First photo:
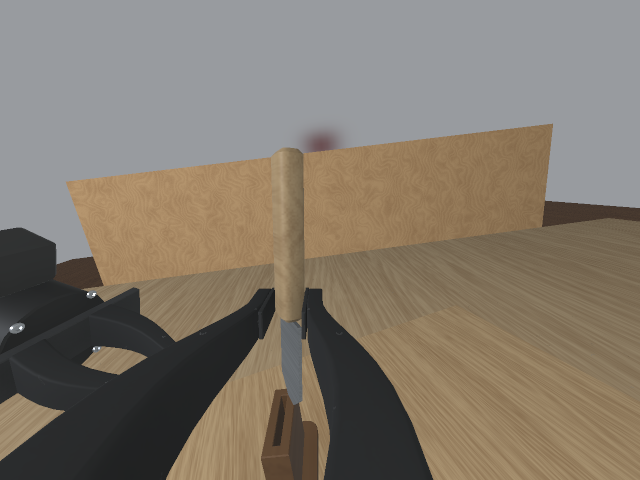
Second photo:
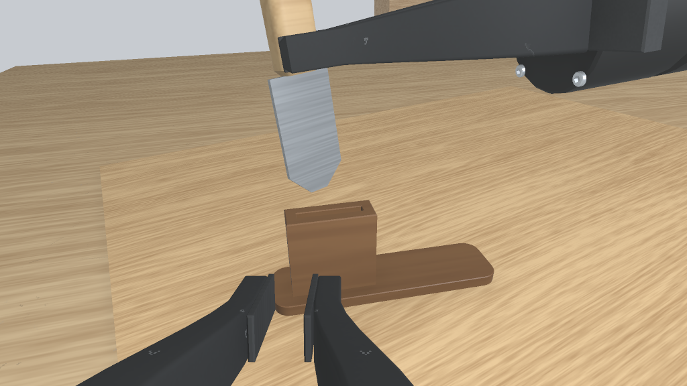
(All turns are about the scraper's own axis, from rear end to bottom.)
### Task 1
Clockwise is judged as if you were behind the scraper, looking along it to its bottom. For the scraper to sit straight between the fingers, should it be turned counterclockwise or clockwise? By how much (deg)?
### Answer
Clockwise, 28 deg
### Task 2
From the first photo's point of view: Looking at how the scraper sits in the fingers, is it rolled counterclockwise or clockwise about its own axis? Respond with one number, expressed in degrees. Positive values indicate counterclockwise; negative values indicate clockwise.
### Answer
28
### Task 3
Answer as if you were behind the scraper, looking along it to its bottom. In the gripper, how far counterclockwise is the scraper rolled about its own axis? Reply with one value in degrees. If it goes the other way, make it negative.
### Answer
28
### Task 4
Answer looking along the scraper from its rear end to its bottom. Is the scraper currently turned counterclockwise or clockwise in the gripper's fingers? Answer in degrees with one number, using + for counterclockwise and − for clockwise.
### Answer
28
